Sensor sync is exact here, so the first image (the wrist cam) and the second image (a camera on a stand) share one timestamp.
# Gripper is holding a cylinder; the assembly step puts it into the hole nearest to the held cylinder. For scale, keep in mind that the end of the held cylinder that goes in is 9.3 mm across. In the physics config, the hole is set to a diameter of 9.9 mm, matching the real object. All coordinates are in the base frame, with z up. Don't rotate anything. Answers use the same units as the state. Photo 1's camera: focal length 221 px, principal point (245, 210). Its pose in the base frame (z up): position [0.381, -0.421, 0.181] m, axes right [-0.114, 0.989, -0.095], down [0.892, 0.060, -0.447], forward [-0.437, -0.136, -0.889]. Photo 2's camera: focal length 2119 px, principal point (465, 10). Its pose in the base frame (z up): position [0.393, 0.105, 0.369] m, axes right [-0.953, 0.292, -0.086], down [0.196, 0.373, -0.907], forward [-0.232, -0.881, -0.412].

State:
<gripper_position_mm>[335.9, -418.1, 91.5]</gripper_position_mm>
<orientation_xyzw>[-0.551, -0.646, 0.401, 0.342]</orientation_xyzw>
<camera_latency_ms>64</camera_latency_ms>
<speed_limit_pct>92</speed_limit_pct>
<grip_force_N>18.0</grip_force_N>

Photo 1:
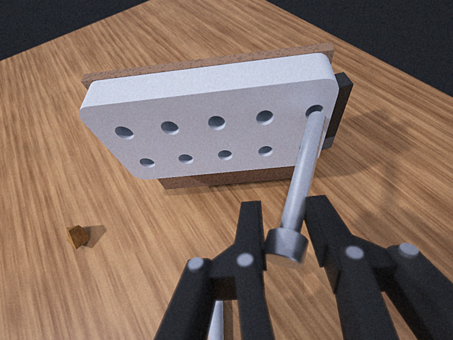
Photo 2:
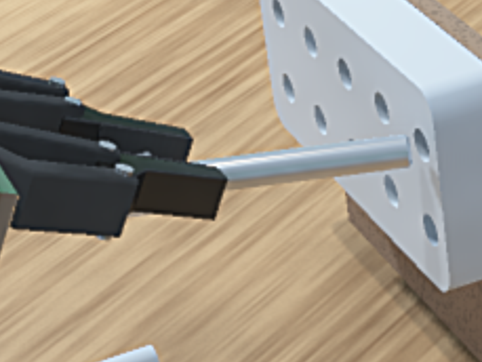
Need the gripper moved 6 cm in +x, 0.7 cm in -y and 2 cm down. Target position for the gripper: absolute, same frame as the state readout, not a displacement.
[395.9, -425.1, 71.5]
